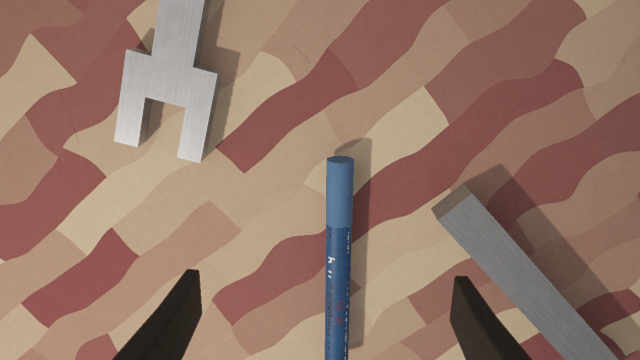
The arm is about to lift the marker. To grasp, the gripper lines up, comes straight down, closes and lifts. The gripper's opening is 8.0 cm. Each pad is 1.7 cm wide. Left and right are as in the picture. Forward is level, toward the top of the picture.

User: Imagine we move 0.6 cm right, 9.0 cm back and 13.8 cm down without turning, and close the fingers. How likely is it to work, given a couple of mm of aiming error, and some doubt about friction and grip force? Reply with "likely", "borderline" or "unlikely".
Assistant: likely

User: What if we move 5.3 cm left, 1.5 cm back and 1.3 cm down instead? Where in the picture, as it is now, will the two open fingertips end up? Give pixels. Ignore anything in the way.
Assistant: (65, 310) and (288, 315)
